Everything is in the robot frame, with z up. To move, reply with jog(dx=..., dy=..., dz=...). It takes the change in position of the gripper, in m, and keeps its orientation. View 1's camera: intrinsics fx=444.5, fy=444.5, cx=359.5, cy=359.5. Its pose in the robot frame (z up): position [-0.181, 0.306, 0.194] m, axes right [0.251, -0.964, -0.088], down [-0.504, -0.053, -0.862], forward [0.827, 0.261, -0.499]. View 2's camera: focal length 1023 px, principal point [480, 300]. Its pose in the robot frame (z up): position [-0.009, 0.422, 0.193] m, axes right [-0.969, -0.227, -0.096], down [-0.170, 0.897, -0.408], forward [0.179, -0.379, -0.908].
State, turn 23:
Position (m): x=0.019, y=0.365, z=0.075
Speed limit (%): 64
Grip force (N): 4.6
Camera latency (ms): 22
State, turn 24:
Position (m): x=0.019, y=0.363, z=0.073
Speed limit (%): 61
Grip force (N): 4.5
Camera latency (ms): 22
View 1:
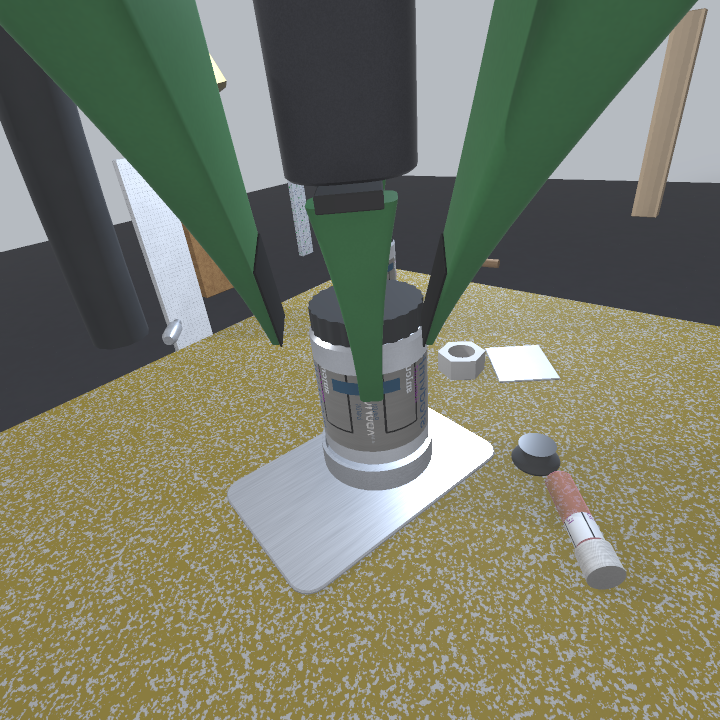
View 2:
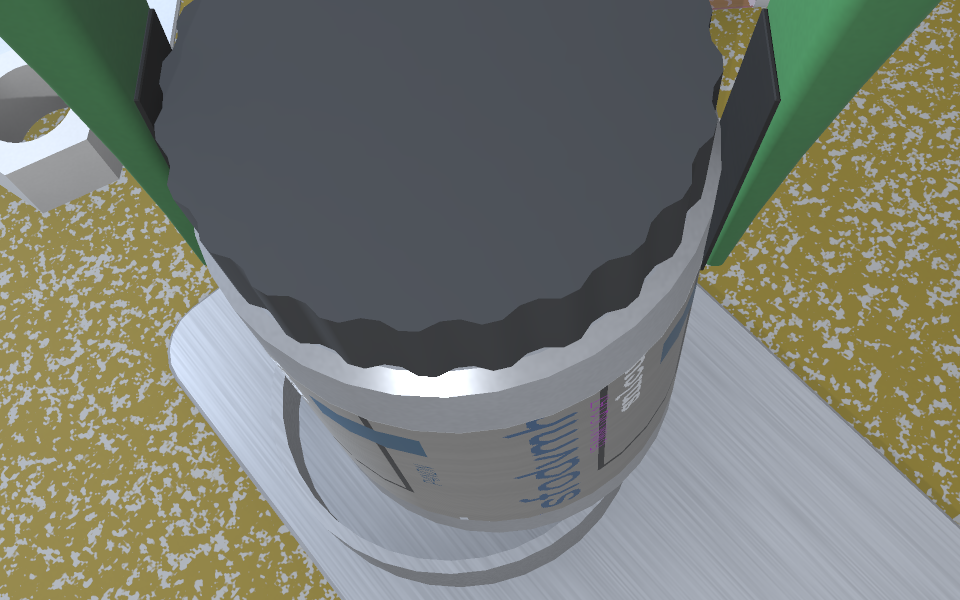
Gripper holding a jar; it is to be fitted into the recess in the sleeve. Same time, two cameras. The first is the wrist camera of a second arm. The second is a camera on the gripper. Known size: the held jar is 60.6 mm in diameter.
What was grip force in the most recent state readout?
4.5 N
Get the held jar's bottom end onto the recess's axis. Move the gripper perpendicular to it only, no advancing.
jog(dx=0.009, dy=0.003, dz=0.000)
